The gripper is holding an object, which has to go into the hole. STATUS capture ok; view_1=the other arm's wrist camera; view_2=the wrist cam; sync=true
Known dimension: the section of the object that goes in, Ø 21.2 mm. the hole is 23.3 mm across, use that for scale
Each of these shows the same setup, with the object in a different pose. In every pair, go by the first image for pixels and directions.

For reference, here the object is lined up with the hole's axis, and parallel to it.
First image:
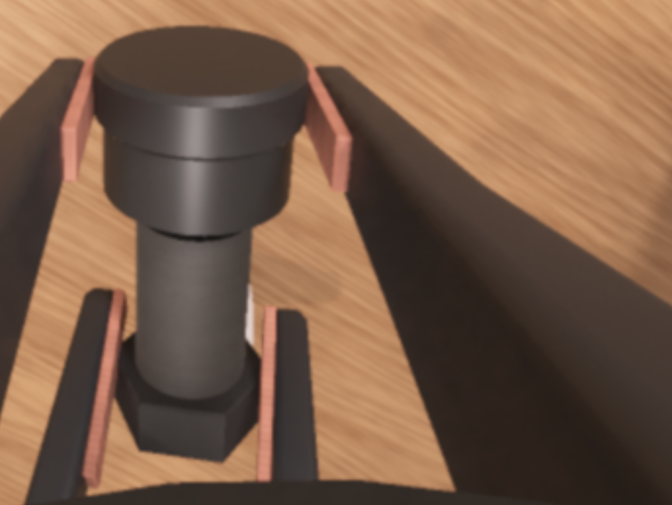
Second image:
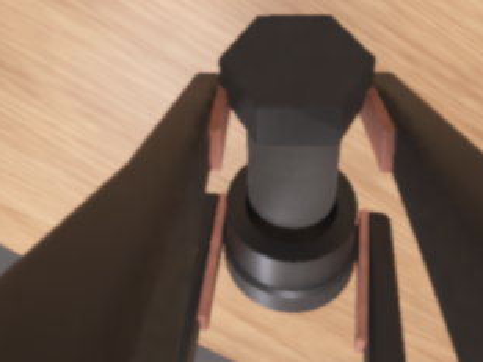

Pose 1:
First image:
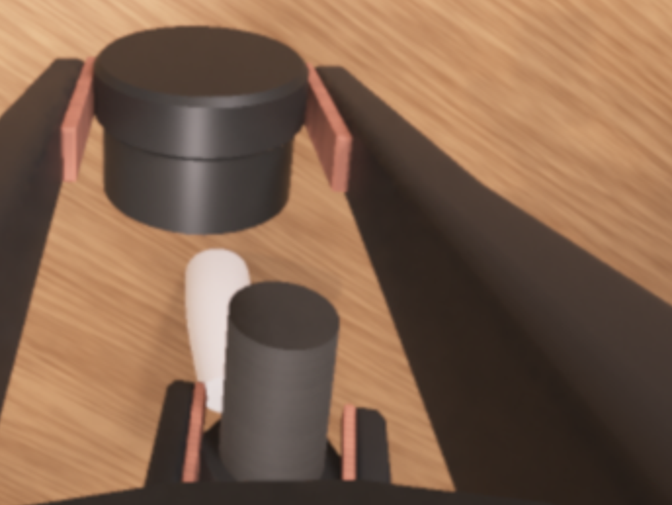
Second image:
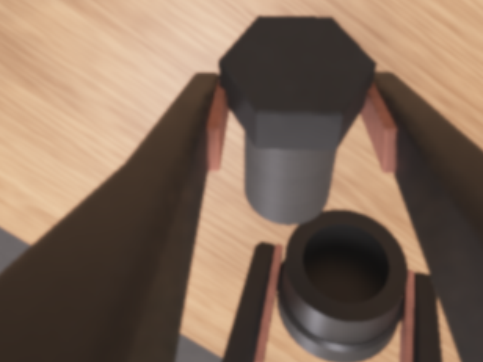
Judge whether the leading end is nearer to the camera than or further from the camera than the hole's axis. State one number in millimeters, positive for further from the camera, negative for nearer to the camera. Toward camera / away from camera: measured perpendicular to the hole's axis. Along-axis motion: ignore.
2.9
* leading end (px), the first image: (283, 313)
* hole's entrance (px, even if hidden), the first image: (195, 182)
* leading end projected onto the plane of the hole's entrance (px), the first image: (294, 183)
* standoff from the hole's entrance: 28.3 mm

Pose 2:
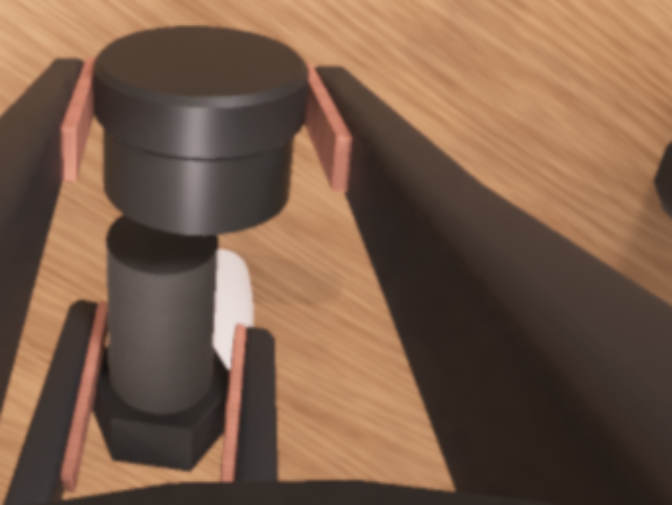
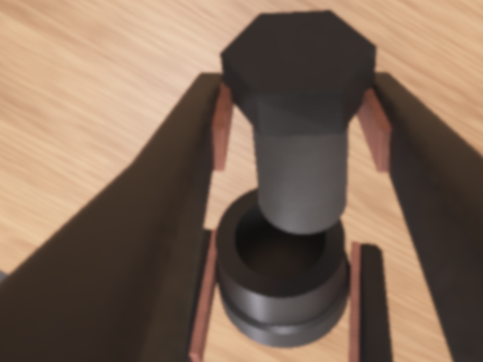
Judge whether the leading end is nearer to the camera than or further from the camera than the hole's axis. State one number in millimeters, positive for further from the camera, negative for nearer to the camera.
2.7
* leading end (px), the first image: (162, 237)
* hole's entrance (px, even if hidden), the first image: (195, 182)
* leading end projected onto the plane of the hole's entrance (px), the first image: (163, 174)
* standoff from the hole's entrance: 13.5 mm

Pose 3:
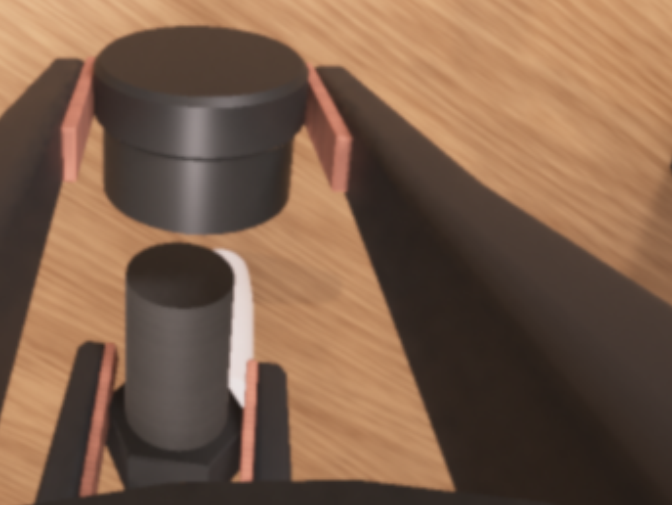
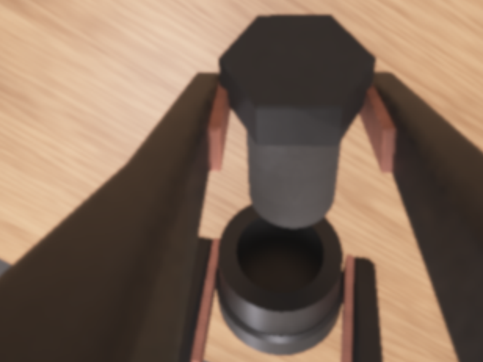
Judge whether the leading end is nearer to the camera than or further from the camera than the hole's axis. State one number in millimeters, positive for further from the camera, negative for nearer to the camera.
4.1
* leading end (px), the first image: (180, 273)
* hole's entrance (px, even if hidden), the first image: (195, 182)
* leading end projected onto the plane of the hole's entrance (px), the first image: (183, 171)
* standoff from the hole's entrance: 22.4 mm

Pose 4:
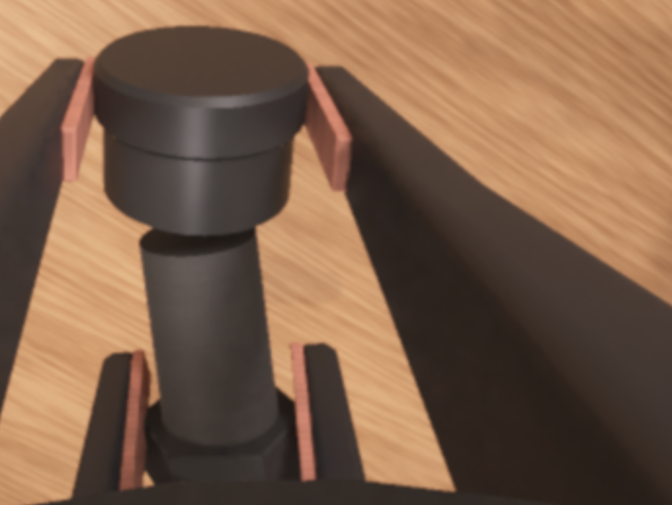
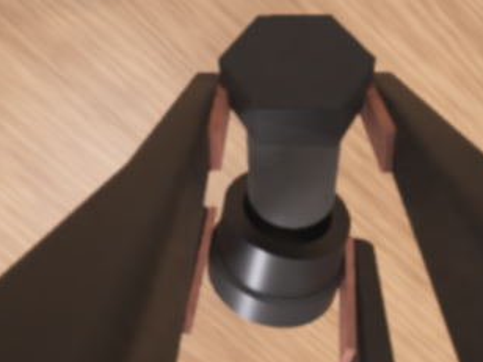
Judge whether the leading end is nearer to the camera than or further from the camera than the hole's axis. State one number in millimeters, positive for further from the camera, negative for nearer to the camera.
-2.7
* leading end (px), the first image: (197, 234)
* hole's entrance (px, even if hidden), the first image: (195, 182)
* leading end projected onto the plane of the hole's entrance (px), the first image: (198, 190)
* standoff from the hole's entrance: 9.0 mm

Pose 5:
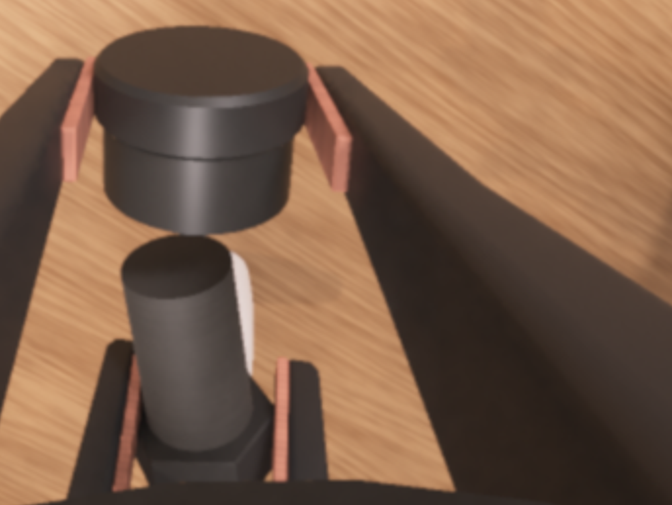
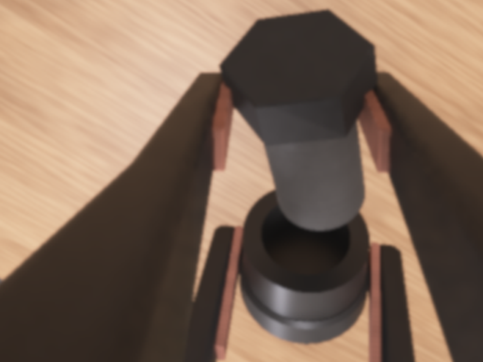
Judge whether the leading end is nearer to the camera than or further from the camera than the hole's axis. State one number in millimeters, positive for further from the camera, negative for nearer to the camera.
0.2
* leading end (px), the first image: (175, 264)
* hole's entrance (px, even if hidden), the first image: (195, 182)
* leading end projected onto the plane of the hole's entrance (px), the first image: (178, 181)
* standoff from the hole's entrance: 17.5 mm
